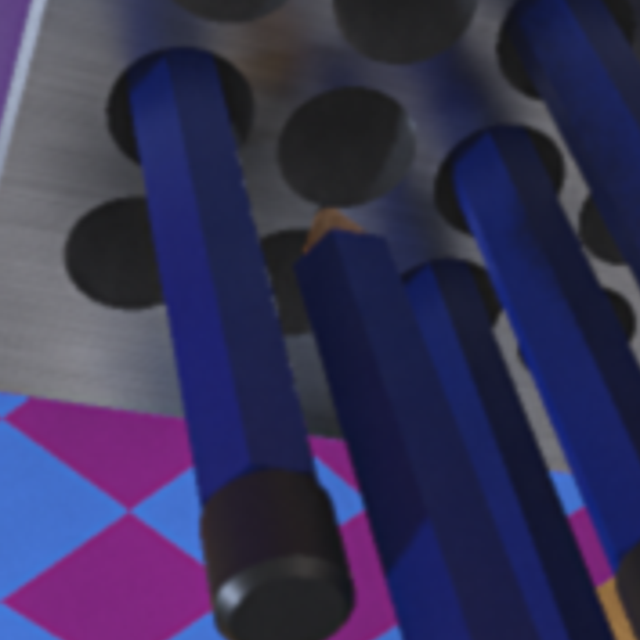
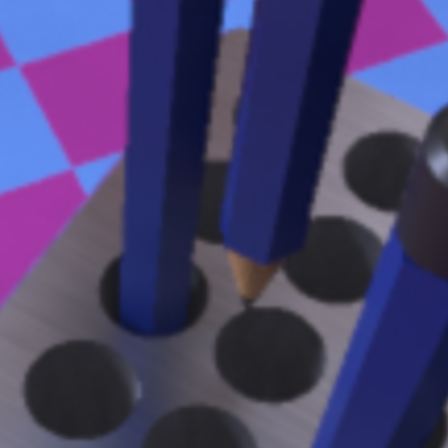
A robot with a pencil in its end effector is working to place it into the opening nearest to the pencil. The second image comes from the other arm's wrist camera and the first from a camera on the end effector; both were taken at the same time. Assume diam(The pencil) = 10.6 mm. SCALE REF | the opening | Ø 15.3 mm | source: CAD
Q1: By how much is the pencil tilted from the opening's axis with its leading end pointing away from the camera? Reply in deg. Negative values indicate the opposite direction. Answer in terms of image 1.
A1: 5
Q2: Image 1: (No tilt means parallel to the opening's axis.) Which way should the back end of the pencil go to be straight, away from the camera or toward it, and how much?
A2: Away from the camera, 5 degrees.
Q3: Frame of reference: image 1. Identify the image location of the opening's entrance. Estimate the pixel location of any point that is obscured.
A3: (347, 149)
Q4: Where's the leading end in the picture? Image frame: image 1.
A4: (323, 206)
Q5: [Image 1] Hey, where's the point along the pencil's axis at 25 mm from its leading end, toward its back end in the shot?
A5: (367, 337)
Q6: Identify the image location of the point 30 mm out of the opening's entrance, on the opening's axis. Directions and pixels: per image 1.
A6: (404, 318)
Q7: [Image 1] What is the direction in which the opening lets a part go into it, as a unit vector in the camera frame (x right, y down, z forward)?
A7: [-0.22, -0.66, 0.72]
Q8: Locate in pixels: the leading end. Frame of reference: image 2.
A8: (247, 305)
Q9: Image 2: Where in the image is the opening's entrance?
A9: (270, 353)
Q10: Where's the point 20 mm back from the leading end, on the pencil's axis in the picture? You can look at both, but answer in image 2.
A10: (269, 191)
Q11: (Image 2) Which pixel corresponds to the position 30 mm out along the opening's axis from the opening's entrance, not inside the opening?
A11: (306, 212)
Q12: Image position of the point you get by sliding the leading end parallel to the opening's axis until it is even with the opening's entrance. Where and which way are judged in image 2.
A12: (238, 347)
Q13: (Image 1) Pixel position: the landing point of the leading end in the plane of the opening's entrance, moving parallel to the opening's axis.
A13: (307, 153)
